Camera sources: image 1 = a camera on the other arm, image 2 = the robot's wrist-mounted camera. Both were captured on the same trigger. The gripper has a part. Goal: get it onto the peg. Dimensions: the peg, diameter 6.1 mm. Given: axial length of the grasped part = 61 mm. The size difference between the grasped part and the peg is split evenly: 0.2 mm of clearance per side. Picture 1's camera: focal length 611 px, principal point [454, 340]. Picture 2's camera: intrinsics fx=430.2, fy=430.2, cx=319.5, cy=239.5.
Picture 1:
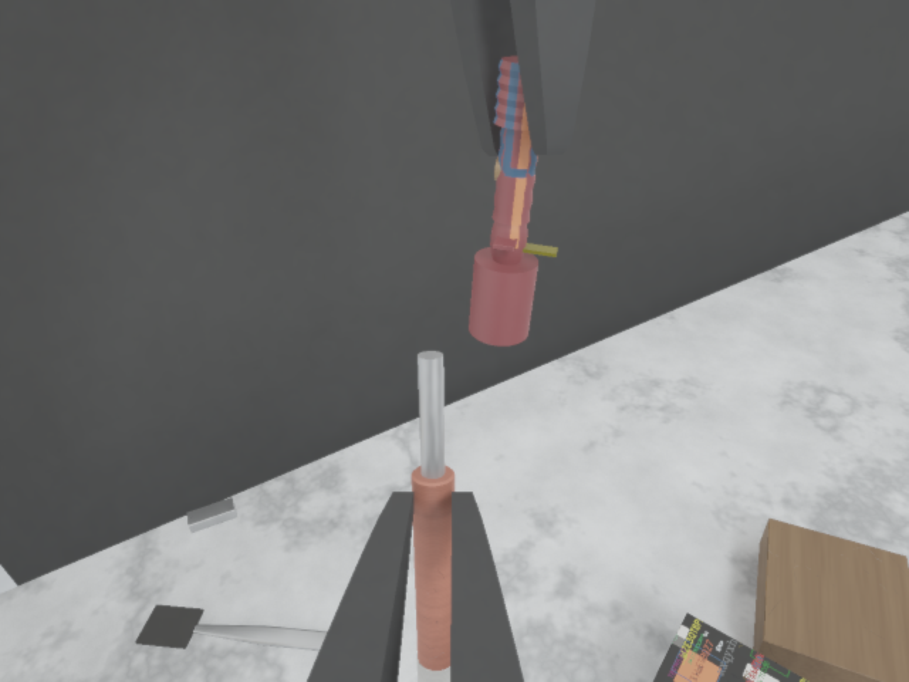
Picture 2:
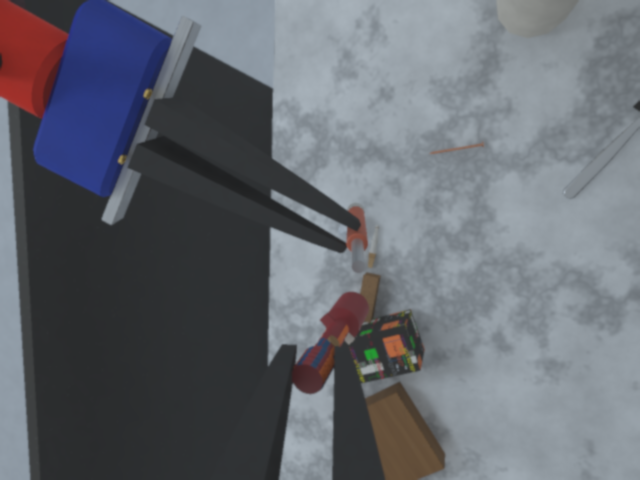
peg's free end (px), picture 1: [430, 355]
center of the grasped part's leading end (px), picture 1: [498, 330]
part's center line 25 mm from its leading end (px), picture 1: [509, 236]
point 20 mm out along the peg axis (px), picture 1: [428, 272]
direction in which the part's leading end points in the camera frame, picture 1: [-0.06, 0.84, 0.53]
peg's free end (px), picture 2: [358, 266]
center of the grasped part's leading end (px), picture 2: [353, 306]
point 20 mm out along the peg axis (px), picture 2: [359, 285]
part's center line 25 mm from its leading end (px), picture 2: [337, 330]
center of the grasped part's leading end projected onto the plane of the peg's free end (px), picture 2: [353, 302]
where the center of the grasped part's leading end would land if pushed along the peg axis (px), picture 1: [498, 345]
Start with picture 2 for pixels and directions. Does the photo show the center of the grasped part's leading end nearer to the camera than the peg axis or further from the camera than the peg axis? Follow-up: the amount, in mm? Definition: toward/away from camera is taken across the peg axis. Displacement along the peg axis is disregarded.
17.7 mm further
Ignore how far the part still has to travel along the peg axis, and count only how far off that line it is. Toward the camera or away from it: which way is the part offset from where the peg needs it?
Away
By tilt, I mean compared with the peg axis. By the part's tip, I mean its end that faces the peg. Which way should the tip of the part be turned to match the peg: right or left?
Left
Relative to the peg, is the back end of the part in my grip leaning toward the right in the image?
No
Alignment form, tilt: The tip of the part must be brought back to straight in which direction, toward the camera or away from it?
The tip must be brought back 5° toward the camera.
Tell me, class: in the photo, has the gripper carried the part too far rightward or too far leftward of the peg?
It has carried it too far leftward.
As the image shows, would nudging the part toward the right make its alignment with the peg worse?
No
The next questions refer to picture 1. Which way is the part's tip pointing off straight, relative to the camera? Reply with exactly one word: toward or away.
away
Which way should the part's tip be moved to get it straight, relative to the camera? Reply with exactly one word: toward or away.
toward
